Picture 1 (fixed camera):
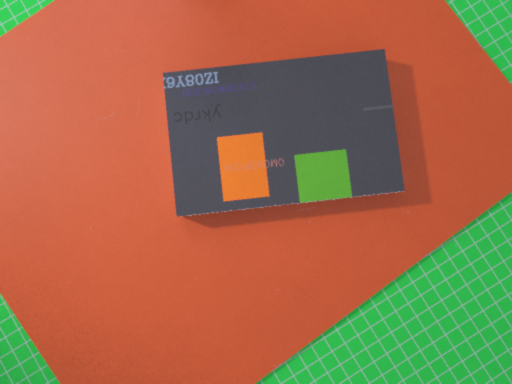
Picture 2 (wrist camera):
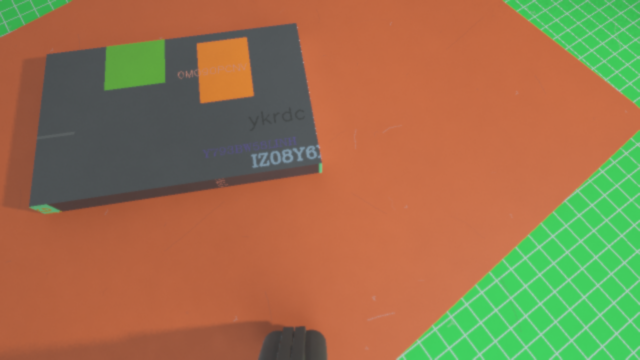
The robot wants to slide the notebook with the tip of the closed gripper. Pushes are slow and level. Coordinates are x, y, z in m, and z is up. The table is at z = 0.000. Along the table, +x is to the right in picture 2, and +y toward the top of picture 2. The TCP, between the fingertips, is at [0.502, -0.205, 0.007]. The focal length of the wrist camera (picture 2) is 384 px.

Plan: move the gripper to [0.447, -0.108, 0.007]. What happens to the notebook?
It slides along with almost no turn.

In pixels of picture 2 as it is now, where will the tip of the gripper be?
[191, 141]
